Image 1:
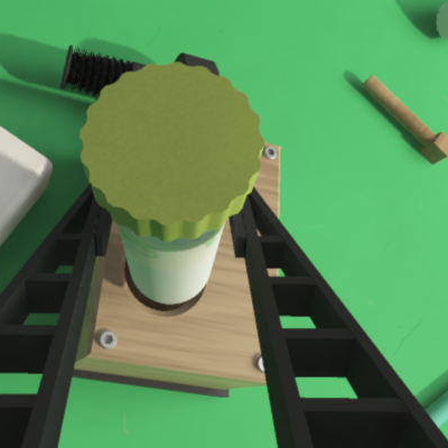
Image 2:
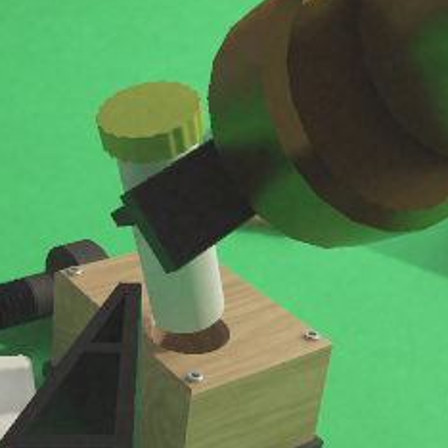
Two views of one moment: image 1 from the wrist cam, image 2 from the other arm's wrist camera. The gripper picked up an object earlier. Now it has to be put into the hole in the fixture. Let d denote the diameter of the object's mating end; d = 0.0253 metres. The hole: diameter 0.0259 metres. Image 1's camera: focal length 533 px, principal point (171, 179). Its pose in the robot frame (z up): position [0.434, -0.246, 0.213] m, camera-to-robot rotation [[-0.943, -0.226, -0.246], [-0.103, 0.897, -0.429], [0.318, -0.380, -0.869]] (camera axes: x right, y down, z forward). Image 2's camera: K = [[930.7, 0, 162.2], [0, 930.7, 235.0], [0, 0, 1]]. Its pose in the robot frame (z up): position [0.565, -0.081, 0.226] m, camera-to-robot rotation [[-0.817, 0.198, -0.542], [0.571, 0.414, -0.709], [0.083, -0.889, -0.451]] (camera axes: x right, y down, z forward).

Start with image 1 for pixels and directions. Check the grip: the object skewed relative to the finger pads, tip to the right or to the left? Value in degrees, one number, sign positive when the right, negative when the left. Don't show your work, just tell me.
0
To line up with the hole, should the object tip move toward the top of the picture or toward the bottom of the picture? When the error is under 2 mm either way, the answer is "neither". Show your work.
Tip at (170, 263), hole at (164, 270)
Gap along the axis ≈ 8.9 mm
Pushed straight in, it lands at (161, 270)
Its miss has a component of 0.6 px toward the bottom of the picture
Scale that way ≈ 3.02 px/mm
Offset = 0.6 / 3.02 = 0.2 mm
Answer: neither
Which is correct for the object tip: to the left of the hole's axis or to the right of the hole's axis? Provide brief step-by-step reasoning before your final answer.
Tip at (170, 263), hole at (164, 270)
Gap along the axis ≈ 8.9 mm
Pushed straight in, it lands at (161, 270)
Its miss has a component of 3.0 px to the left
Scale that way ≈ 2.93 px/mm
Offset = 3.0 / 2.93 = 1.0 mm
Answer: left
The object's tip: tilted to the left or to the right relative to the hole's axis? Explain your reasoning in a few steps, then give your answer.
Tip at (170, 263)
50 mm back along its center line: (171, 205)
If it were straight, that would be at (239, 211)
The difference has a component of 64.5 px to the left
At about 4.12 px/mm, that's 64.5 / 4.12 = 15.7 mm
Its back end leans asin(15.7 / 50) = 18° that way, so its tip points to the right
Answer: right
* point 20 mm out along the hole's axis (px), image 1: (185, 254)
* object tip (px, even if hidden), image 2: (188, 309)
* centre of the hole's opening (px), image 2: (187, 330)
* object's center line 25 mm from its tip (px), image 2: (177, 254)
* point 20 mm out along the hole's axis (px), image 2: (193, 280)
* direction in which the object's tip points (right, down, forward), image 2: [0.16, 0.77, 0.61]
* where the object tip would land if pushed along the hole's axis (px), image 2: (186, 331)
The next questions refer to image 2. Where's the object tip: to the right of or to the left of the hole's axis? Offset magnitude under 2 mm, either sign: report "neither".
neither
